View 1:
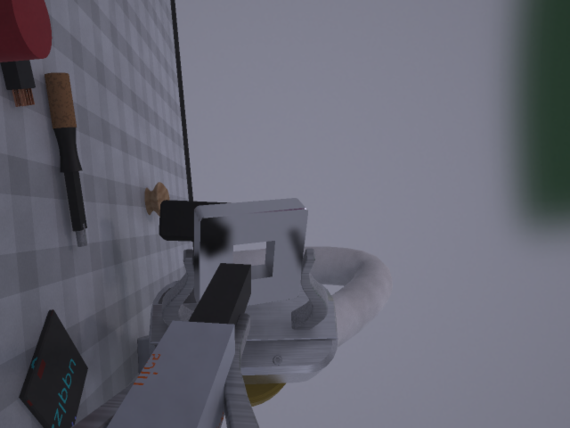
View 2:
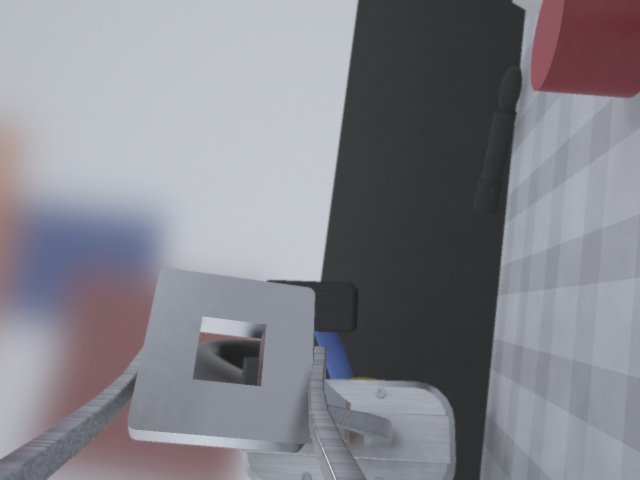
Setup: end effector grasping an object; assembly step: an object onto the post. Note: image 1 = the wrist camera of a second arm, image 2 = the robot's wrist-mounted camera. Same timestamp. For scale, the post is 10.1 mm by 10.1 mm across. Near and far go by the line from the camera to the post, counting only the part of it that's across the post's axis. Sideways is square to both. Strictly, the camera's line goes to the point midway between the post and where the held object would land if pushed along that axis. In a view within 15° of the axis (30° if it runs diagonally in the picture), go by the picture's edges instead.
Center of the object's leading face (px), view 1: (253, 261)
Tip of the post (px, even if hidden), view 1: (237, 275)
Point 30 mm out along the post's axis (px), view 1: (250, 244)
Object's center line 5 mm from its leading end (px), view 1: (249, 254)
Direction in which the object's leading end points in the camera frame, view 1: [0.34, 0.44, -0.83]
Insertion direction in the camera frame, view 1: [-0.08, 0.28, -0.96]
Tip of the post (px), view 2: (257, 375)
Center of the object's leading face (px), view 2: (227, 364)
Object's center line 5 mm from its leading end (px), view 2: (229, 356)
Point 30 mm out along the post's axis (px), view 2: (214, 348)
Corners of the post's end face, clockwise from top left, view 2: (247, 362), (270, 363), (268, 388), (244, 387)
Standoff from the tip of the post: 12.8 mm
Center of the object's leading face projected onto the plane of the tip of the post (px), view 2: (244, 374)
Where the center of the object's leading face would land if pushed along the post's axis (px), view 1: (247, 276)
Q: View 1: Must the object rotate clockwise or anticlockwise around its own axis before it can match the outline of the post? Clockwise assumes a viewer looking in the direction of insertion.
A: Clockwise
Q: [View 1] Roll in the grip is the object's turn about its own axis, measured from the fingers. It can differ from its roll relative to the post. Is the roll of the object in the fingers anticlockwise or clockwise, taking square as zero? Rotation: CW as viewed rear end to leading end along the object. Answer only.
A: Anticlockwise
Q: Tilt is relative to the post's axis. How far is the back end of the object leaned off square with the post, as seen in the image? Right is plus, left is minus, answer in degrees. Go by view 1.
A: -27°
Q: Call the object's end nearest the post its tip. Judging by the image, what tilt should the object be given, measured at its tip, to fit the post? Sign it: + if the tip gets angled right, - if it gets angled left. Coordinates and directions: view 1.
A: -27°
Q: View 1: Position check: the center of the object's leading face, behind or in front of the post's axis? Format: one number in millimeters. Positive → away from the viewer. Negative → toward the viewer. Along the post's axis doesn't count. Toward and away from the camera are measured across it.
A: -1.4
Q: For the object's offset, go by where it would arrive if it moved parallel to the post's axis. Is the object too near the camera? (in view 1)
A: Yes
